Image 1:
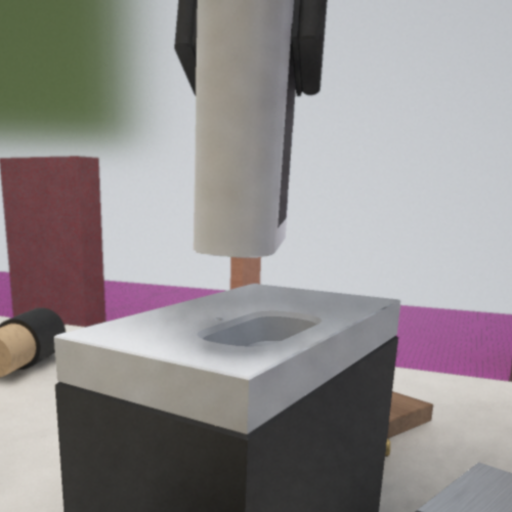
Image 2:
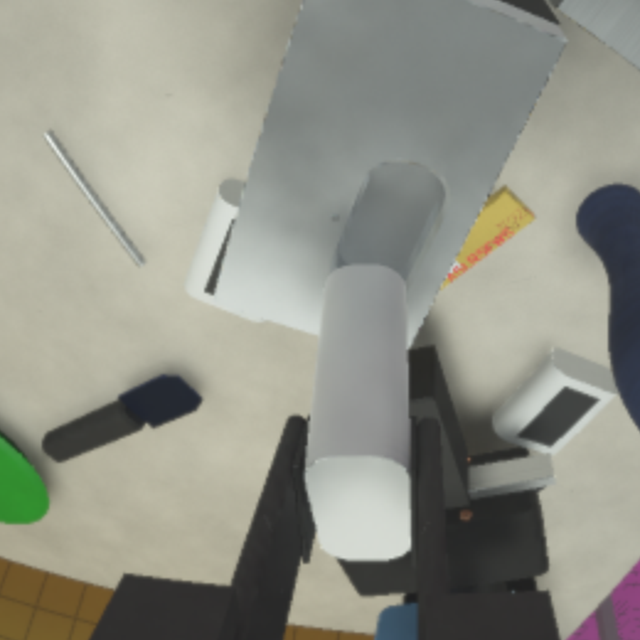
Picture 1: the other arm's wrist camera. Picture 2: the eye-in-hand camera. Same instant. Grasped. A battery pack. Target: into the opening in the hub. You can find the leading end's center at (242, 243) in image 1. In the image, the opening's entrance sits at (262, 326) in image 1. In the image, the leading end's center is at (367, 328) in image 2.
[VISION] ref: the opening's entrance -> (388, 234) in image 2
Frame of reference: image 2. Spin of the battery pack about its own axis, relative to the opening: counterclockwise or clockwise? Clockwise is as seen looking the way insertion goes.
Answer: Counterclockwise

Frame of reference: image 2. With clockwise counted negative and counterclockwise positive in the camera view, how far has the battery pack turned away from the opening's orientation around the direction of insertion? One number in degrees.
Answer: +22°

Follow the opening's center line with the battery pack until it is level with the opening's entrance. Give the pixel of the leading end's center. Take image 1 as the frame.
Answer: (240, 335)

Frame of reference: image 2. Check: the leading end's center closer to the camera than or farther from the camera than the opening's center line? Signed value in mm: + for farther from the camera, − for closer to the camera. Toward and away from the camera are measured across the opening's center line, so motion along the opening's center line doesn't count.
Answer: 10.8

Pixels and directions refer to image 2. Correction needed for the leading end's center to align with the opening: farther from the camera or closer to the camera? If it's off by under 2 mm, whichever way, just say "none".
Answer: Closer

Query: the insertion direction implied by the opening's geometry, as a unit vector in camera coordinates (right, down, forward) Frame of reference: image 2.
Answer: [0.00, -0.54, 0.84]

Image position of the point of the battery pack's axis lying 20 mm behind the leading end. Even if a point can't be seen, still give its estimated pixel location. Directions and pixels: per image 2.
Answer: (365, 398)

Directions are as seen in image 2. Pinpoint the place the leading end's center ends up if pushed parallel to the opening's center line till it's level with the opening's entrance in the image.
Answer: (372, 270)

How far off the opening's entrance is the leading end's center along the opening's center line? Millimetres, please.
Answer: 21.7 mm

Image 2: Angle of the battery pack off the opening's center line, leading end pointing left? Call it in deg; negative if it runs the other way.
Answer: 2

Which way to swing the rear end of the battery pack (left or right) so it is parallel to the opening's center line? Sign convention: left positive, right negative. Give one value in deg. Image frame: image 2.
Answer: 2

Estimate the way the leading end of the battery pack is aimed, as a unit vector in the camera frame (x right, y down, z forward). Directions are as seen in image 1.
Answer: [-0.02, 0.94, 0.35]

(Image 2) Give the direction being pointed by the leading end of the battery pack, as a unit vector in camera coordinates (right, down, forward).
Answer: [-0.03, -0.58, 0.81]

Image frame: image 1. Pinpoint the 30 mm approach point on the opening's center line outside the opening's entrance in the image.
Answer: (267, 205)

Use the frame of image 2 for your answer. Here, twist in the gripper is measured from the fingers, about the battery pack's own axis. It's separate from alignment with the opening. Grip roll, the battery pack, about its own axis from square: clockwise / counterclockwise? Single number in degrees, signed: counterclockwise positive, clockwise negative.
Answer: 0

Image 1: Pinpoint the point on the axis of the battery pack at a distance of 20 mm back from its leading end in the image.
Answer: (247, 151)

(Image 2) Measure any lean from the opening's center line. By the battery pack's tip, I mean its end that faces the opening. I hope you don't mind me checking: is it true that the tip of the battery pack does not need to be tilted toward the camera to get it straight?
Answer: Yes

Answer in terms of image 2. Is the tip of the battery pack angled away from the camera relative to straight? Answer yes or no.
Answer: no

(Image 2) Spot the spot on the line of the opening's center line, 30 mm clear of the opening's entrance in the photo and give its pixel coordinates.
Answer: (383, 317)

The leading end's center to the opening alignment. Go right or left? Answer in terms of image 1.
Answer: Right
